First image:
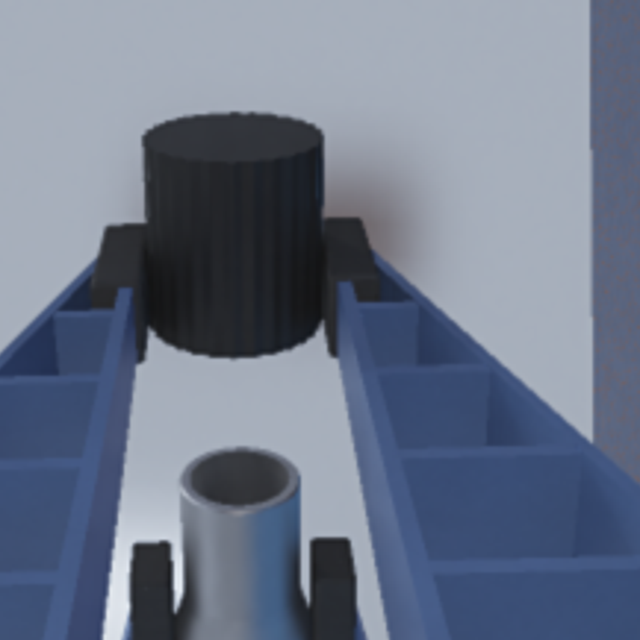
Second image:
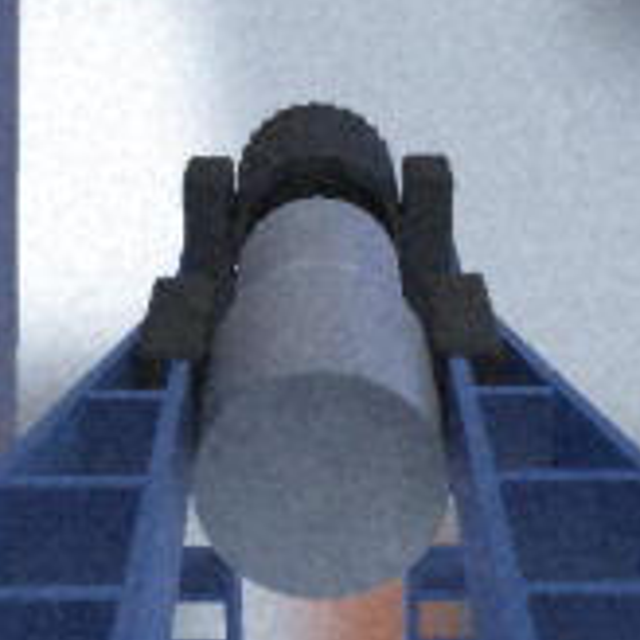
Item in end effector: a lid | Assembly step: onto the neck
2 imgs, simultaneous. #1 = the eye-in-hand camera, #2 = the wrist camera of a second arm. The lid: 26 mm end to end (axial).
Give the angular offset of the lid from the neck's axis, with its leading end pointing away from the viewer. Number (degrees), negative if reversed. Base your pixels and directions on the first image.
-1

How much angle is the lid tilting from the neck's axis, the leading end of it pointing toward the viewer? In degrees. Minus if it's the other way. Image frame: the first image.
+1

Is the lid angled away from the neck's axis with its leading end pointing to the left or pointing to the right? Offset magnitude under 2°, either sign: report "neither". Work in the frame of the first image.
neither

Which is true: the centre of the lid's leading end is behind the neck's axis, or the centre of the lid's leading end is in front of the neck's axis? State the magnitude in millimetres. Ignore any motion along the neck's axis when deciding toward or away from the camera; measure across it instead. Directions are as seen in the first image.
6 mm in front
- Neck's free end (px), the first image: [239, 477]
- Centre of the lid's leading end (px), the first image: [235, 320]
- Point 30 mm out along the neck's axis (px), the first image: [235, 293]
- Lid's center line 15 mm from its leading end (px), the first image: [234, 216]
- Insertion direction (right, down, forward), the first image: [0.03, 0.92, 0.39]
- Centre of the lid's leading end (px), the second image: [318, 239]
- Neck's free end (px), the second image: [318, 273]
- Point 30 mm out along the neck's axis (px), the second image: [317, 191]
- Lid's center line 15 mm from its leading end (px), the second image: [317, 202]
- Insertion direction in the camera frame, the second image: [-0.01, 0.40, -0.92]
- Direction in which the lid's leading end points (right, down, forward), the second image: [0.01, 0.41, -0.91]
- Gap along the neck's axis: 29 mm
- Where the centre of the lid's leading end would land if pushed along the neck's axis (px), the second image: [319, 323]
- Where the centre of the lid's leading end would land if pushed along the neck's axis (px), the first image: [239, 501]
